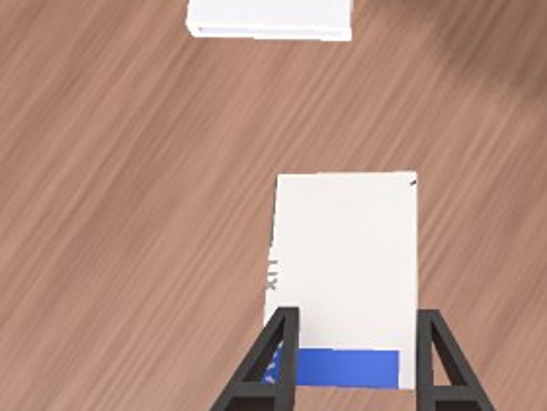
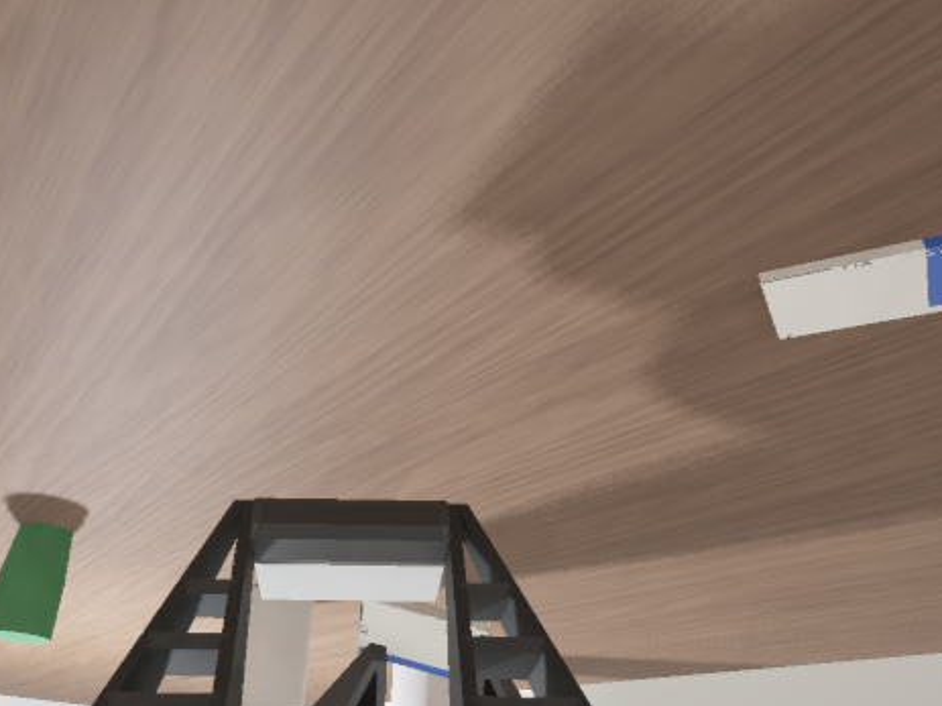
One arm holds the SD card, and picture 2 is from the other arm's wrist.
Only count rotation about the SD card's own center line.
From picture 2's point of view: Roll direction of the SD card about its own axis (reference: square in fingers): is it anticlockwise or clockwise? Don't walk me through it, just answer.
Clockwise
